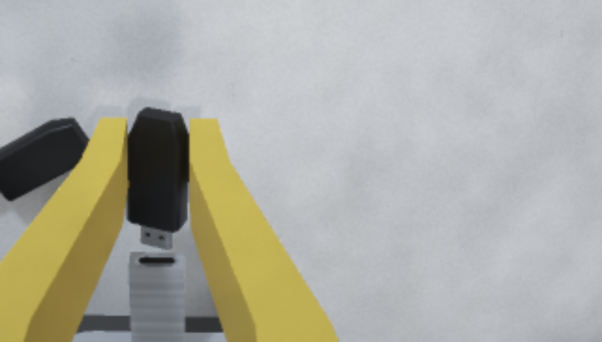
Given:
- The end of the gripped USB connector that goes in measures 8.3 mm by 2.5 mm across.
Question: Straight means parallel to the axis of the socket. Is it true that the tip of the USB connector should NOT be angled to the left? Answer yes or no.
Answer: yes
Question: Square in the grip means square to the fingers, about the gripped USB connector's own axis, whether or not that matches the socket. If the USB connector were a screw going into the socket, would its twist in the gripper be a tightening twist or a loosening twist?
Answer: It would be a tightening twist of 20 degrees.
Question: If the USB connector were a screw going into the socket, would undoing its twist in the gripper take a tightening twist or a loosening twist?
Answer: It would take a loosening twist of 20 degrees.
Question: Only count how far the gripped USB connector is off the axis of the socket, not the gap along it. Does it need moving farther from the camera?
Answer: No.
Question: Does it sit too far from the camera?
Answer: Yes.
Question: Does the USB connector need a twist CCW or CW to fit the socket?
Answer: It needs a 20° twist CCW.
